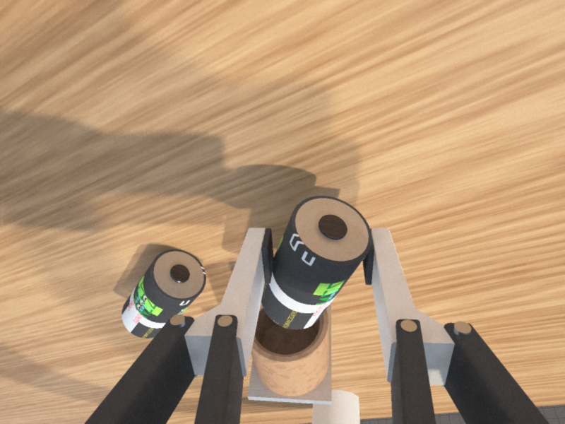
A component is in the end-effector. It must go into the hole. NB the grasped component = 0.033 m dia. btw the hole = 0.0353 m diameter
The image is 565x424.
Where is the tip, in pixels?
(292, 298)

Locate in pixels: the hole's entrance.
(285, 320)

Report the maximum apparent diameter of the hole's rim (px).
68 px

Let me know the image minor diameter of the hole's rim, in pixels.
61 px

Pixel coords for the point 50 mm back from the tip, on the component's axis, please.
(323, 243)

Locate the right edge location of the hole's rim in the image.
(319, 315)

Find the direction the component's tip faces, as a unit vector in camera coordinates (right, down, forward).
[-0.24, 0.61, 0.76]

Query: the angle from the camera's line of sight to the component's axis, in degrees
30 degrees

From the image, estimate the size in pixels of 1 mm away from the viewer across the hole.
1.8

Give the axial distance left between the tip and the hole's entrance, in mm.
13.5 mm

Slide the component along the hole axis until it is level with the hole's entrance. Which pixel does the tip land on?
(293, 311)

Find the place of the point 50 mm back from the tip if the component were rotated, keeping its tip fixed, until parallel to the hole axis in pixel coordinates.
(284, 233)

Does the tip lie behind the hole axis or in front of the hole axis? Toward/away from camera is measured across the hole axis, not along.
behind

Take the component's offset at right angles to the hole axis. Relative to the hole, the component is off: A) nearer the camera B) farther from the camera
B

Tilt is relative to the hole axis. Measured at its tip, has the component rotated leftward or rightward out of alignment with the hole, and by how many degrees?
Leftward, 18°

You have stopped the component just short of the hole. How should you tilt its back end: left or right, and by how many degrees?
Left, 18°

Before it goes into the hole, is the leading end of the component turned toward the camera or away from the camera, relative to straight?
away

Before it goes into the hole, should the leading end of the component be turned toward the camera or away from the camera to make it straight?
toward
